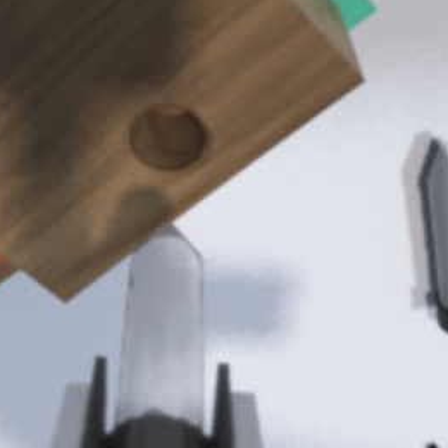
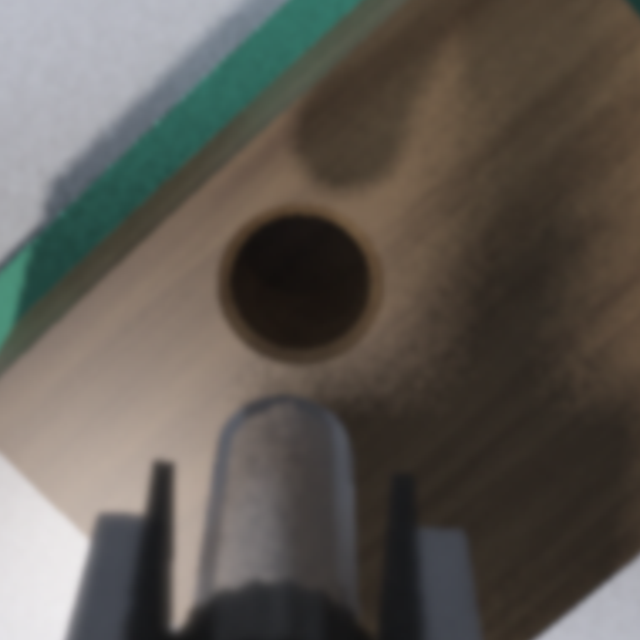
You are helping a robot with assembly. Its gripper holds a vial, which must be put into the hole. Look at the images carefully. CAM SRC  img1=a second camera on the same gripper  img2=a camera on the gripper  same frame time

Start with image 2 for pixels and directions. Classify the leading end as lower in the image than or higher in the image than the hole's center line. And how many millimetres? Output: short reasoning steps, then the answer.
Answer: Leading end at (284, 416), hole at (300, 285)
Gap along the axis ≈ 29.7 mm
Pushed straight in, it lands at (289, 317)
Its miss has a component of 32.0 px toward the bottom of the picture
Scale that way ≈ 10.43 px/mm
Offset = 32.0 / 10.43 = 3.1 mm
Final answer: lower, 3.1 mm
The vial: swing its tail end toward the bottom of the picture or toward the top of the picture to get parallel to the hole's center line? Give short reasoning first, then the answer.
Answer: Leading end at (284, 416)
30 mm back along its center line: (276, 582)
If it were straight, that would be at (277, 568)
The difference has a component of 13.9 px toward the bottom of the picture
At about 14.79 px/mm, that's 13.9 / 14.79 = 0.9 mm
Its tail end leans asin(0.9 / 30) = 2° that way, so its leading end points toward the top of the picture
Final answer: up
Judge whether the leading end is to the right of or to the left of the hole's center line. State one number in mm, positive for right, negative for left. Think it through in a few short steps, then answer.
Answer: Leading end at (284, 416), hole at (300, 285)
Gap along the axis ≈ 29.7 mm
Pushed straight in, it lands at (289, 317)
Its miss has a component of 10.3 px left
Scale that way ≈ 10.8 px/mm
Offset = 10.3 / 10.8 = 1.0 mm
Final answer: -1.0
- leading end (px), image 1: (168, 229)
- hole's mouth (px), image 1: (167, 142)
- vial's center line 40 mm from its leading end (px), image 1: (158, 434)
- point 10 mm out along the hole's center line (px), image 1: (165, 174)
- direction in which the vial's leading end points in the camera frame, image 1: [0.08, -0.70, 0.71]
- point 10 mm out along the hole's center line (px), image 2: (299, 313)
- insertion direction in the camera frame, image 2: [0.08, -0.38, 0.92]
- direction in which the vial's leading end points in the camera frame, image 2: [0.08, -0.41, 0.91]
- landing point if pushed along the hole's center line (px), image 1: (172, 127)
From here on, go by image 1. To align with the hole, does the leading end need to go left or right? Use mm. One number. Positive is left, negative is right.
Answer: 0.9
